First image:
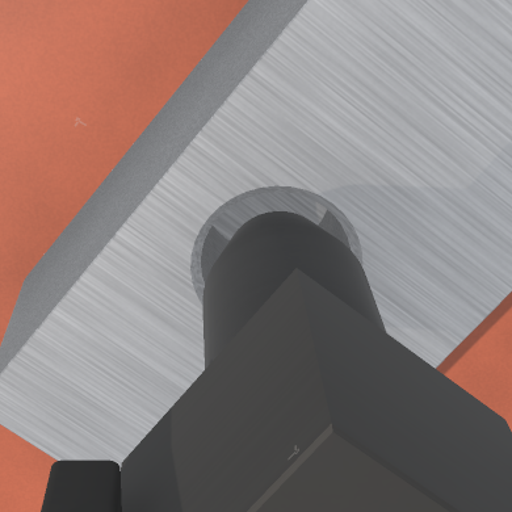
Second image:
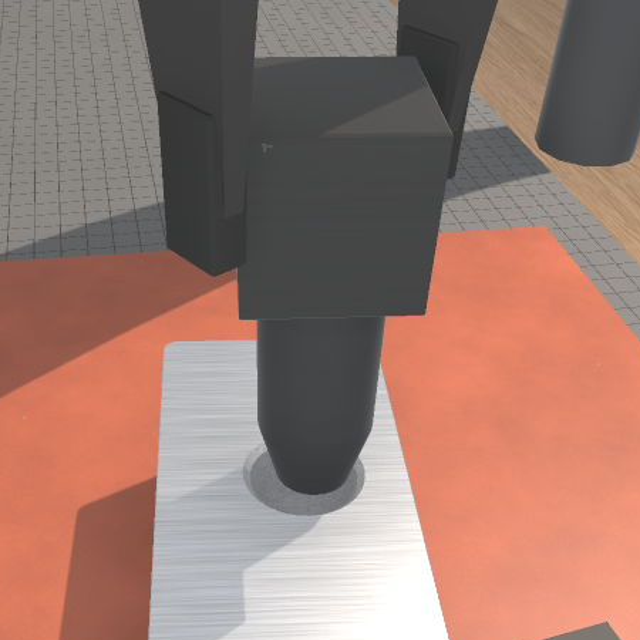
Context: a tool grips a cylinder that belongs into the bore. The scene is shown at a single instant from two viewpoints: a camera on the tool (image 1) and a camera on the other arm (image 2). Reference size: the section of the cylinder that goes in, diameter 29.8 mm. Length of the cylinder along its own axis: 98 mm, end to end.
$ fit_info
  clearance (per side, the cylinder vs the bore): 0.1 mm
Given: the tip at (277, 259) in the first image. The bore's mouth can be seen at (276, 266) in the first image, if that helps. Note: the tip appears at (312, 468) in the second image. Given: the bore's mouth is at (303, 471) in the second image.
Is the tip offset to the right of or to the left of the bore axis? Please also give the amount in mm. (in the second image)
2.3 mm right
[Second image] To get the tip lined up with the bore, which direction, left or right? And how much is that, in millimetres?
2.3 mm left
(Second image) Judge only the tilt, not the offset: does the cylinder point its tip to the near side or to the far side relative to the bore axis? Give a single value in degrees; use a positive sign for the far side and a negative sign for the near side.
1
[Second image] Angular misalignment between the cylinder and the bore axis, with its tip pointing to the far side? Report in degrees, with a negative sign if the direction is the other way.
1
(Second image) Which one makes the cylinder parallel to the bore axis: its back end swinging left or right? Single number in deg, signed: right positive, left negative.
1
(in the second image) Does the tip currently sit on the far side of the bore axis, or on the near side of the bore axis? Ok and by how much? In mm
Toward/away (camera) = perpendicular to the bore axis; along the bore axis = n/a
2.1 mm to the near side
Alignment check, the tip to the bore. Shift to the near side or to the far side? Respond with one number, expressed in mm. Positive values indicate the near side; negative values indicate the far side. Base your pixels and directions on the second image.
-2.1
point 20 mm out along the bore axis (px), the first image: (283, 313)
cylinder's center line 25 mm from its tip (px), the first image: (289, 320)
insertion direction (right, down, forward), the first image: [-0.01, -0.37, 0.93]
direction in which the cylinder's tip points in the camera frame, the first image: [-0.03, -0.37, 0.93]
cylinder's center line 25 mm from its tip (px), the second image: (316, 396)
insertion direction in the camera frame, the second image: [-0.03, 0.70, 0.72]
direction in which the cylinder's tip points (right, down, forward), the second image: [-0.02, 0.69, 0.73]
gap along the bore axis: 3.4 mm
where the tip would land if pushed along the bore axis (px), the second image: (311, 477)
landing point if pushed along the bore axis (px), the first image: (276, 252)
